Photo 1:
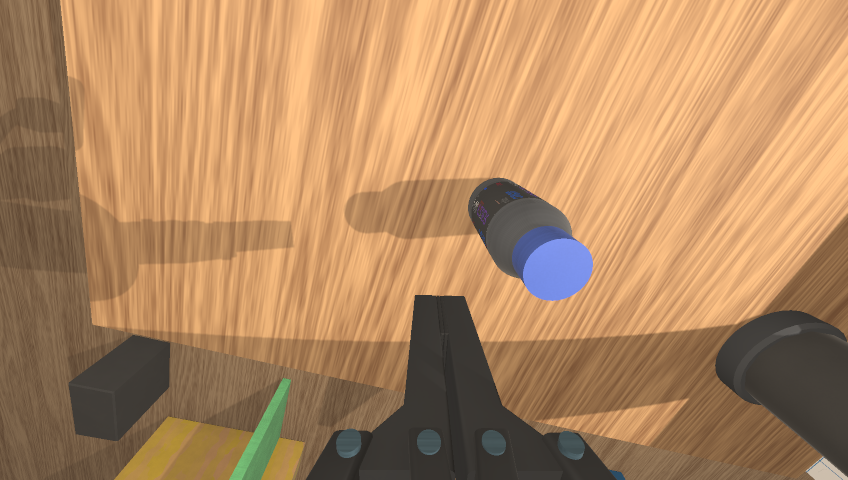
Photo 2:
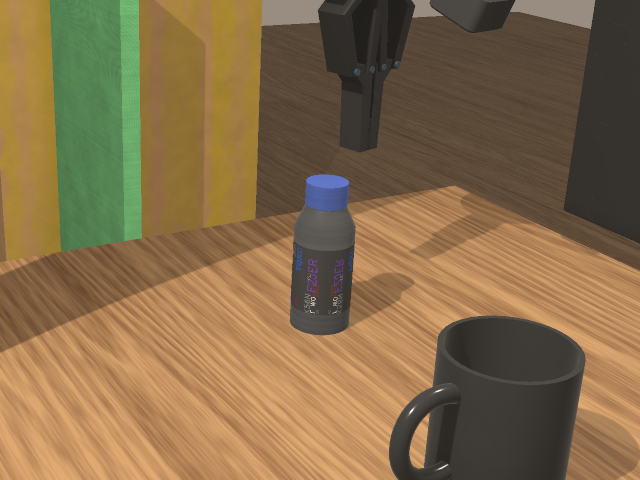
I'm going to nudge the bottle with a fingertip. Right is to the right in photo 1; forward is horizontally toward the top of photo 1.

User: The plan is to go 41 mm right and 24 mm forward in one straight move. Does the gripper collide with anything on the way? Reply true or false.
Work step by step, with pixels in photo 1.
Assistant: Path of the gripper's tip: (438, 316) to (556, 258)
Height above the table: 112 mm to 112 mm
Nothing is in the way.
Answer: false
